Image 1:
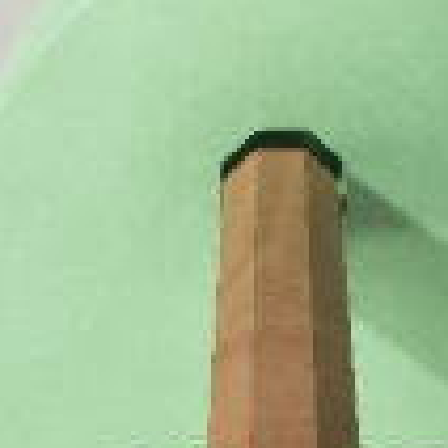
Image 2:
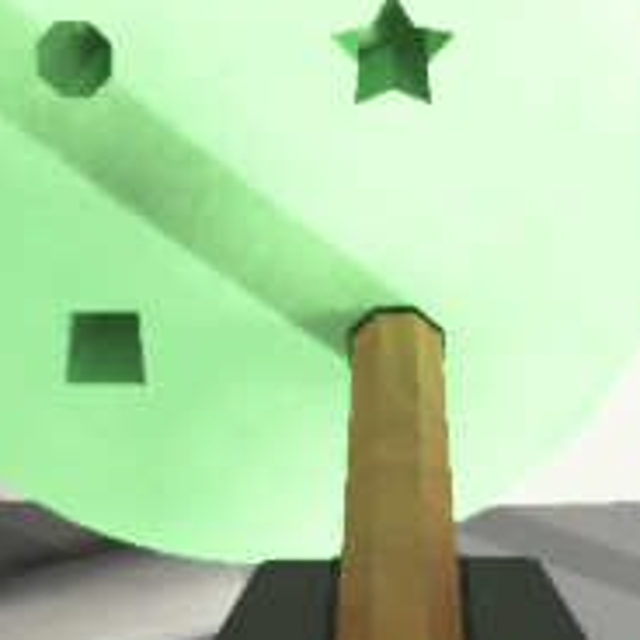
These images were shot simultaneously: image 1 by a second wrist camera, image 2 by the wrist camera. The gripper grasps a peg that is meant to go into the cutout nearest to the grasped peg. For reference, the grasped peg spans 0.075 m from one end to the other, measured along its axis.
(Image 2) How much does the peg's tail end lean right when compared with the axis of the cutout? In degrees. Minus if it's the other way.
0

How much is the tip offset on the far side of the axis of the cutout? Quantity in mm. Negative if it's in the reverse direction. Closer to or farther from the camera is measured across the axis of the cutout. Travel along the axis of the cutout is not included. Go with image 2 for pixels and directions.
0
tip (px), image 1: (280, 202)
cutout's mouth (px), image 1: (283, 188)
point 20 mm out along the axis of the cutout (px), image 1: (284, 283)
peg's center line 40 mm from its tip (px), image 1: (283, 424)
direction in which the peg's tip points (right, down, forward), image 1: [0.00, -0.27, 0.96]
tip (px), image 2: (397, 353)
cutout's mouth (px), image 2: (395, 348)
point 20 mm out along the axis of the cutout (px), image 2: (396, 425)
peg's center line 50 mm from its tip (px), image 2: (399, 585)
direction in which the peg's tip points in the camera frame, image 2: [0.00, -0.32, 0.95]
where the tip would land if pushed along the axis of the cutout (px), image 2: (397, 345)
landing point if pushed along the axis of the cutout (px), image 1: (280, 192)

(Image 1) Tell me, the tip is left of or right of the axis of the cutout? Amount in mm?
0 mm
